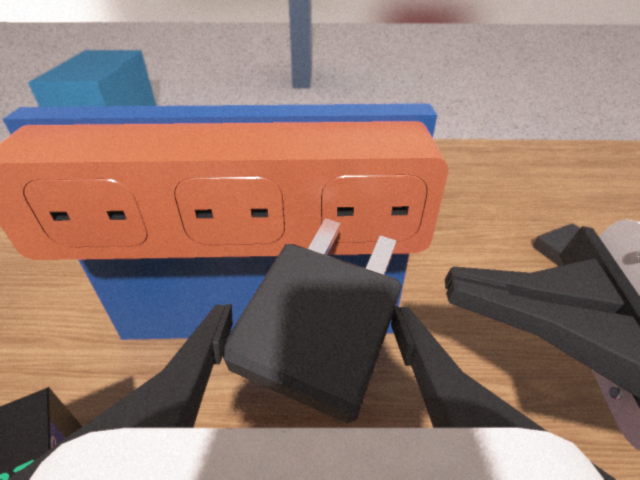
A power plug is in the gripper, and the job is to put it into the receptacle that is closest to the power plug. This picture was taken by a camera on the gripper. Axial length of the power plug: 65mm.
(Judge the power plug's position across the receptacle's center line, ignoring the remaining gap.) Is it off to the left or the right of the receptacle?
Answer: left

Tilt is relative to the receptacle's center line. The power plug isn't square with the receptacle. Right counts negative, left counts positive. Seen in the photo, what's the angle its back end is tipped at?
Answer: 26°

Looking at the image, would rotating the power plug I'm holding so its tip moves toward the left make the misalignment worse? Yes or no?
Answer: No

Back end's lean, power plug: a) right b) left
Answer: b

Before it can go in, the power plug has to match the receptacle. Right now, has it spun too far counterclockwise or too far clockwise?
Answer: clockwise

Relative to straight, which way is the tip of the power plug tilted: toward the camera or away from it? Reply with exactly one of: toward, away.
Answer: toward

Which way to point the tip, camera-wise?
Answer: Away from the camera.
